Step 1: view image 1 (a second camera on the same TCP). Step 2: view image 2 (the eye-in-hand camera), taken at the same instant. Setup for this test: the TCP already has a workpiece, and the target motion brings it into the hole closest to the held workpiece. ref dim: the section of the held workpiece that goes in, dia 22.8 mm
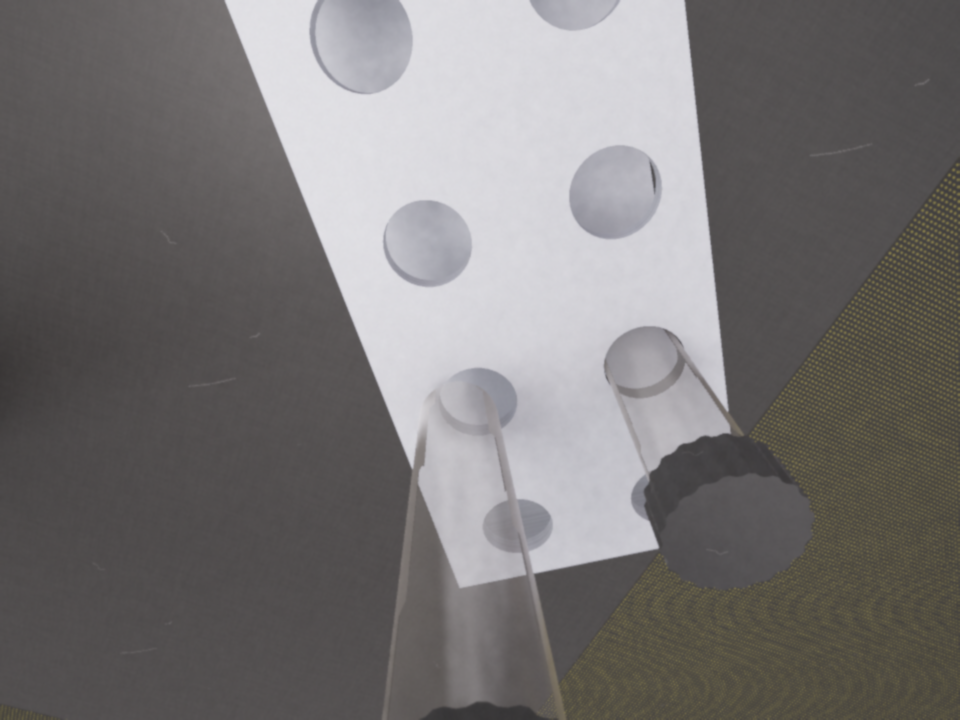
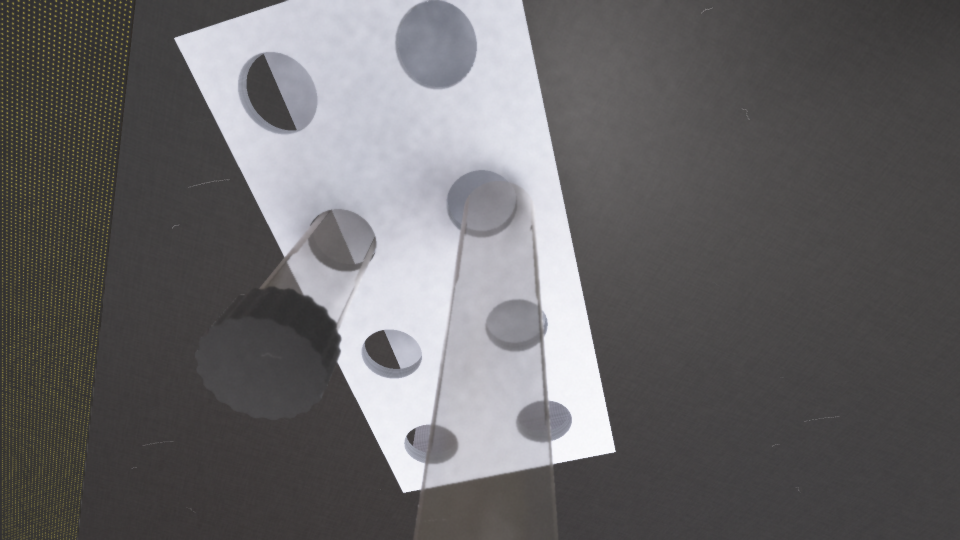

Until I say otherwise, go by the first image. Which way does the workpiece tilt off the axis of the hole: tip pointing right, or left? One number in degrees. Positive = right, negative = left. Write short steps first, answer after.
Tip at [458, 417]
50 mm back along its center line: [462, 504]
If it were straight, that would be at [451, 541]
The difference has a component of 10.6 px right
At about 4.68 px/mm, that's 10.6 / 4.68 = 2.3 mm
Its back end leans asin(2.3 / 50) = 3° that way, so its tip points left
Answer: -3
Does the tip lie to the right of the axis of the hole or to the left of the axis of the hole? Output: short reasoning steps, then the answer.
Tip at [458, 417], hole at [478, 402]
Gap along the axis ≈ 7.7 mm
Pushed straight in, it lands at [459, 404]
Its miss has a component of 18.6 px left
Scale that way ≈ 3.32 px/mm
Offset = 18.6 / 3.32 = 5.6 mm
Answer: left
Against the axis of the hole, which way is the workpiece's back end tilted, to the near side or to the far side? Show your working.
If it were straight, the workpiece would be seen about 32° from end-on
It's seen about 21° from end-on
Its back end leans 32 - 21 = 11° to the near side, so its tip points to the far side
Answer: near side
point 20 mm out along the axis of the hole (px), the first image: [477, 440]
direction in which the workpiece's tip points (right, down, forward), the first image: [-0.05, -0.27, 0.96]
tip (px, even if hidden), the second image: [499, 211]
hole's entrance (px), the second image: [481, 204]
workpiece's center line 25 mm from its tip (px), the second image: [497, 257]
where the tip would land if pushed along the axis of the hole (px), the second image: [498, 203]
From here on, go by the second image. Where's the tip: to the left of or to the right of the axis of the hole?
right
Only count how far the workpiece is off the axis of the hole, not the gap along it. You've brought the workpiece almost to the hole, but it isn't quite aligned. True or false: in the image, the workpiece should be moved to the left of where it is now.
True
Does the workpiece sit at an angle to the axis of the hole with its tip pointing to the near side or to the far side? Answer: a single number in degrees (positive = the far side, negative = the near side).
-10
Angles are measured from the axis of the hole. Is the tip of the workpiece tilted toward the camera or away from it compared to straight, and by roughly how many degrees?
Toward the camera, 10°
